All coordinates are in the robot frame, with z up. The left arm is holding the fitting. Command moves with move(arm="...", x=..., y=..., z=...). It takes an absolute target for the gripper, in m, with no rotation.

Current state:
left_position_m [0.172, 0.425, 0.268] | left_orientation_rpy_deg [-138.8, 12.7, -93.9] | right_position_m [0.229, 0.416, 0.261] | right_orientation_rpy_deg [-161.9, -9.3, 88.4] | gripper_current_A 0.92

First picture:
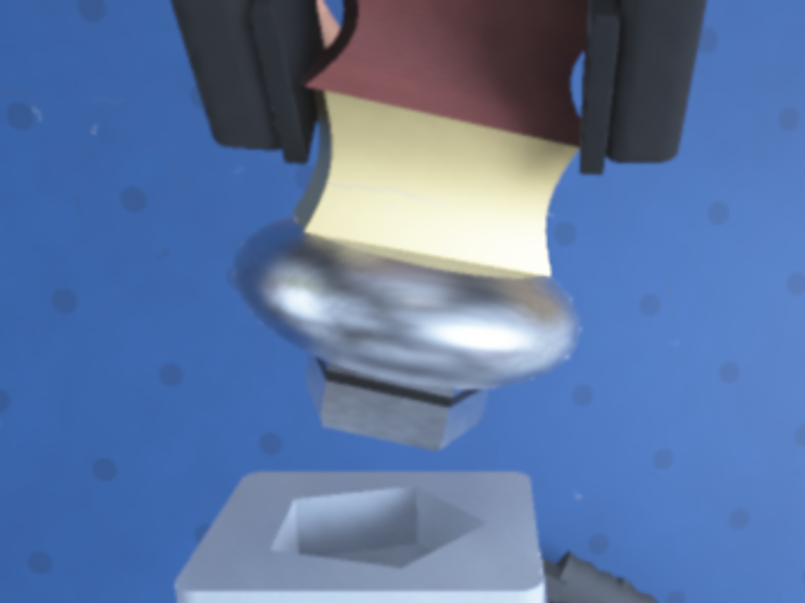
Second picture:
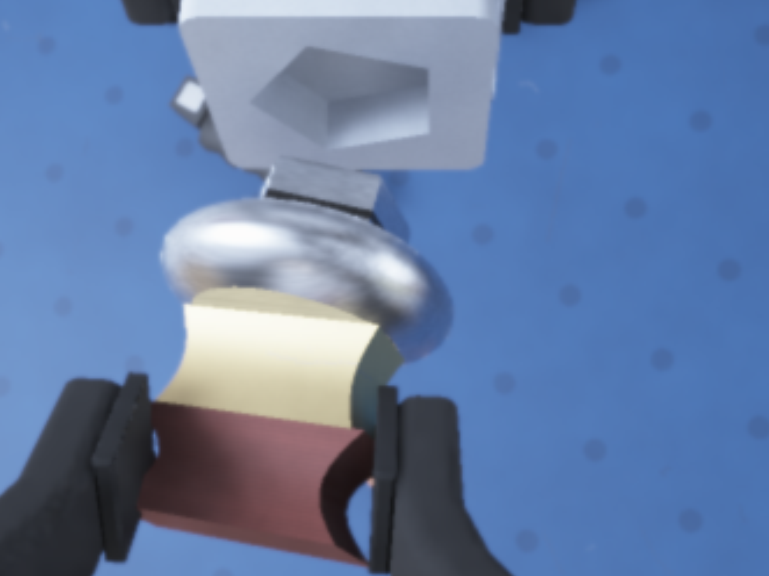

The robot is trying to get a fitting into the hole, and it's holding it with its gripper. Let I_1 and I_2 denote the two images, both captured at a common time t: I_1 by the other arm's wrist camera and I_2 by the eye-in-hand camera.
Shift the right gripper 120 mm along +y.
move(arm="right", x=0.229, y=0.536, z=0.261)

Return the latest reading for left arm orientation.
[-138.8, 12.7, -93.9]
